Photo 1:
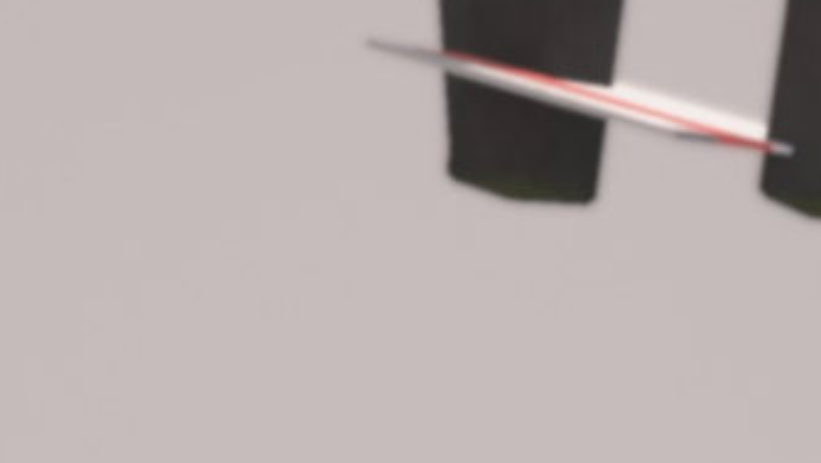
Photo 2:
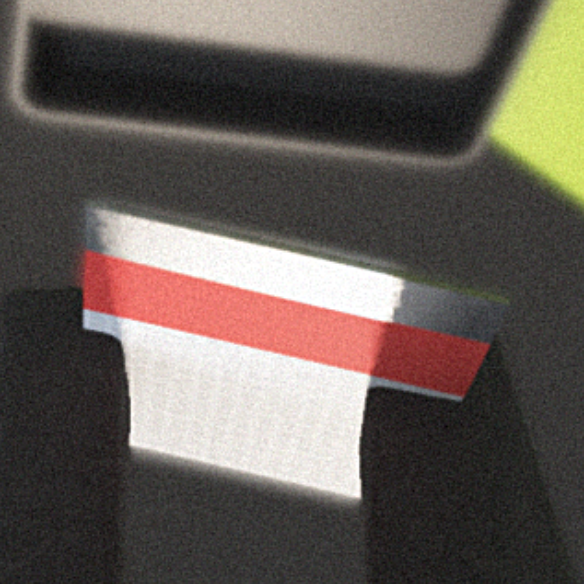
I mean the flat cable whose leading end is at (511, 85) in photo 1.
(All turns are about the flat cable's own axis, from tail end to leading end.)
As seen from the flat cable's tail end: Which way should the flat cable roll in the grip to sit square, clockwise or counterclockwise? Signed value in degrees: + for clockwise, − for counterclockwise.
12
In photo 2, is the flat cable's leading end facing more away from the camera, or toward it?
Toward
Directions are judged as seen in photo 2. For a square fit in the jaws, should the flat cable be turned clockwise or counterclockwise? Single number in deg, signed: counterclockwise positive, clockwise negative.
12
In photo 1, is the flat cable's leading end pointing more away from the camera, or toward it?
Toward
